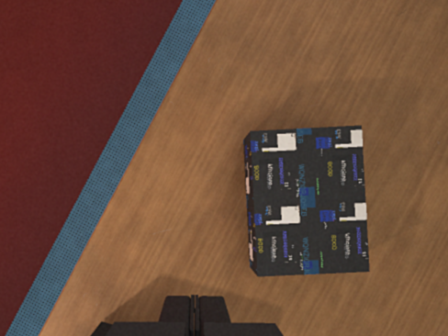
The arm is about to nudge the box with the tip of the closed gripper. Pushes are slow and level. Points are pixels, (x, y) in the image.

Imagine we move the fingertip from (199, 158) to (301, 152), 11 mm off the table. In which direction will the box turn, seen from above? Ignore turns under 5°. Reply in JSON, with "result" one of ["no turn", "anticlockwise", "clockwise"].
{"result": "clockwise"}
